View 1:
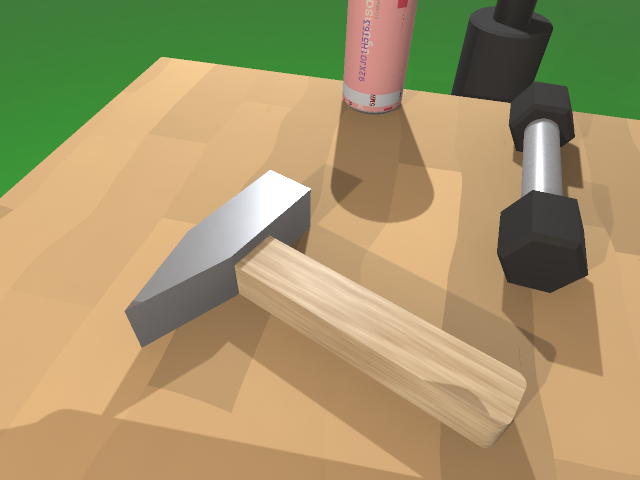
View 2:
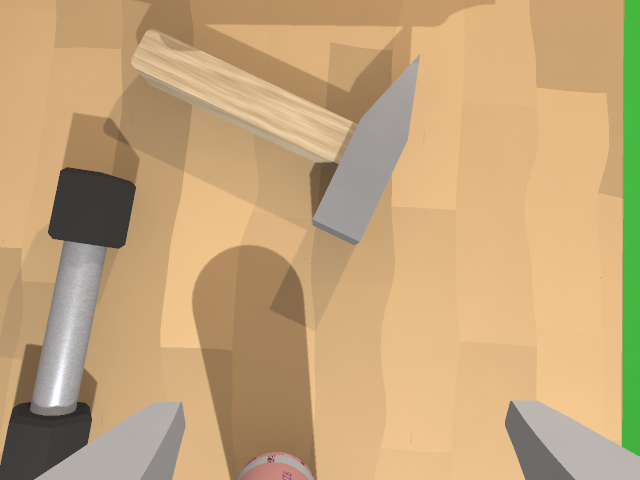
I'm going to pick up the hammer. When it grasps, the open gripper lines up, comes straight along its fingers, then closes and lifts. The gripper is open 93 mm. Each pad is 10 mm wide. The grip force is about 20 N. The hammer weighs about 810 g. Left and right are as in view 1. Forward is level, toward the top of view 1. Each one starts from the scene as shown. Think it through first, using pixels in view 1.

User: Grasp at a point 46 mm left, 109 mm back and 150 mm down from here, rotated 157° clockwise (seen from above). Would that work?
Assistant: Open fingertips: [150, 263] and [314, 239]
Their height above the table: 14 mm
Way in: clear.
The fingers overlap it by 22 mm from their tips.
They meet a corner or a slope.
That's too steep for friction to hold.
Answer: No

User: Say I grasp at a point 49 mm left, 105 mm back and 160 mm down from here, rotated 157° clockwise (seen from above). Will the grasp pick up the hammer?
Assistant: Open fingertips: [150, 269] and [308, 246]
Their height above the table: 5 mm
Way in: clear.
The fingers overlap it by 34 mm from their tips.
They meet a corner or a slope.
That's too steep for friction to hold.
Answer: No.
